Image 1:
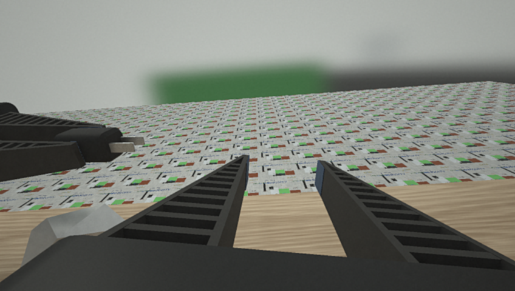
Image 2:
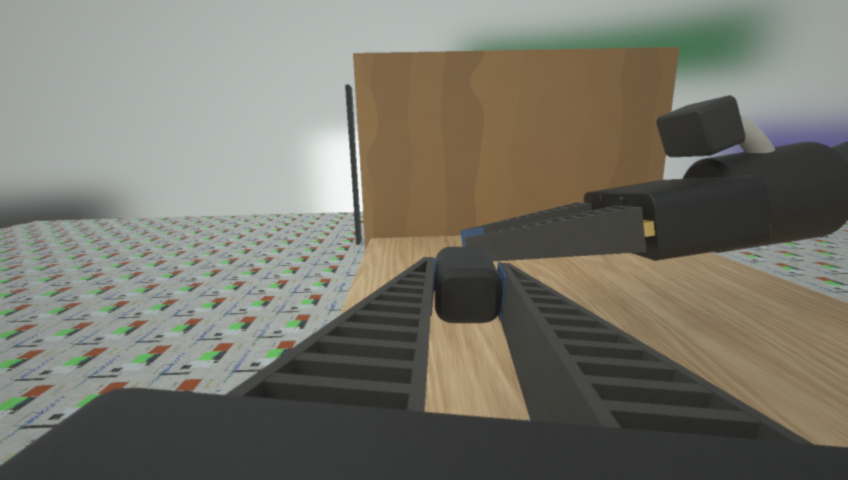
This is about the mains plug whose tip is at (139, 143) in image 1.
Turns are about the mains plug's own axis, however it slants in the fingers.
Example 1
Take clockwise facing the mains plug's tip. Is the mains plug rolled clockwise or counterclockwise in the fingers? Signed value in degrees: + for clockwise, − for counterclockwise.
5
